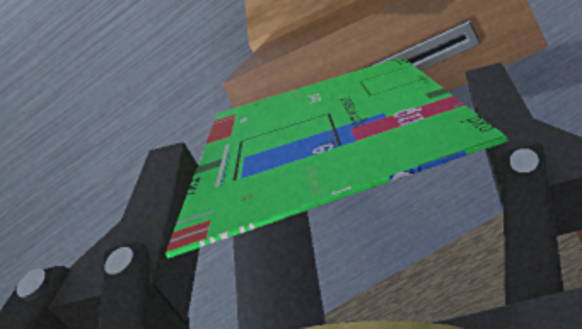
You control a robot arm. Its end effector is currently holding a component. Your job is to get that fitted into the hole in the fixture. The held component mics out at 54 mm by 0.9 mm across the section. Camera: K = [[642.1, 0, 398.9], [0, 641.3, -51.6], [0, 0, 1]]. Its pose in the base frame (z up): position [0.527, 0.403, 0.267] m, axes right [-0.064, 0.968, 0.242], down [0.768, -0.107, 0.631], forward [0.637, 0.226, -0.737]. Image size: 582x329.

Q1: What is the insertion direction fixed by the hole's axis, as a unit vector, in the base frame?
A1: [0.56, 0.26, -0.79]

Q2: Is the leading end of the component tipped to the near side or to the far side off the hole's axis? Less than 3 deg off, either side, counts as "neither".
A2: Far side

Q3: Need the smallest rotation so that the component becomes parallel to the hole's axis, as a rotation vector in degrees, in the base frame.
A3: [10, 5, 9]

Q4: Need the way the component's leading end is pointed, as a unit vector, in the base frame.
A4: [0.65, 0.03, -0.76]

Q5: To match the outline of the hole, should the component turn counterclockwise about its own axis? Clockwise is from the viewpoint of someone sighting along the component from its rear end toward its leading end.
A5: Yes

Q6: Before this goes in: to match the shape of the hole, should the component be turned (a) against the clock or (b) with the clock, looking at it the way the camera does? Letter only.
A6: a

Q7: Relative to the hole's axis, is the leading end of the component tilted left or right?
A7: Left

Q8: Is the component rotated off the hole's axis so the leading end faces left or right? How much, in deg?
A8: 10 deg left

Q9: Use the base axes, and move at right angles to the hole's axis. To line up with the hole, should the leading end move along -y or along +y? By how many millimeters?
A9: 19 mm +y
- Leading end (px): [312, 85]
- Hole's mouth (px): [385, 74]
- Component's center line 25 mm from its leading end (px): [318, 105]
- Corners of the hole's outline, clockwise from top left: [306, 107], [463, 35], [465, 40], [308, 112]
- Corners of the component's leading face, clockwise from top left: [221, 111], [397, 58], [398, 61], [222, 114]
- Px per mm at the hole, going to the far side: 3.2
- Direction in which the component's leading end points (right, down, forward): [-0.19, 0.02, 0.98]
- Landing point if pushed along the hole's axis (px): [320, 70]
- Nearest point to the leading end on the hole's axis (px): [382, 90]
